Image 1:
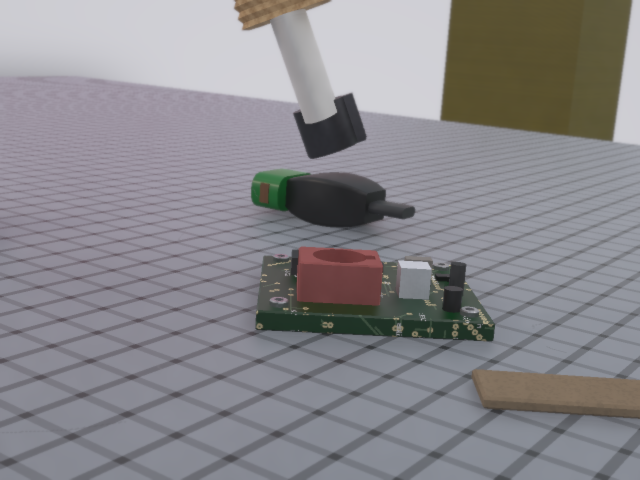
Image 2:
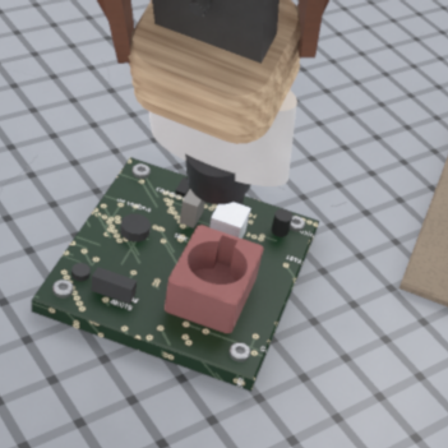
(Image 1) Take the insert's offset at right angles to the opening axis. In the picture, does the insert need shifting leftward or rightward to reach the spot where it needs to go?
It needs shifting rightward.

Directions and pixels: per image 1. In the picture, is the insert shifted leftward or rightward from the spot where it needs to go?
It's shifted leftward.

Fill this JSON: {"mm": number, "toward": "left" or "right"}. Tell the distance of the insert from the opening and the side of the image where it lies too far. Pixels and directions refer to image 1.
{"mm": 3.4, "toward": "left"}

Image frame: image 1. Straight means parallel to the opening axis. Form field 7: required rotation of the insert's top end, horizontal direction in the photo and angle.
Right, 22.6°

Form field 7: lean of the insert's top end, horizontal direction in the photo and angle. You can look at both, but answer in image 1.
Left, 22.6°

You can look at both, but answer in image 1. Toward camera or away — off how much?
2.2 mm away from the camera.

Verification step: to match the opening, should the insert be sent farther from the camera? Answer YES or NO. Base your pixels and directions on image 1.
NO
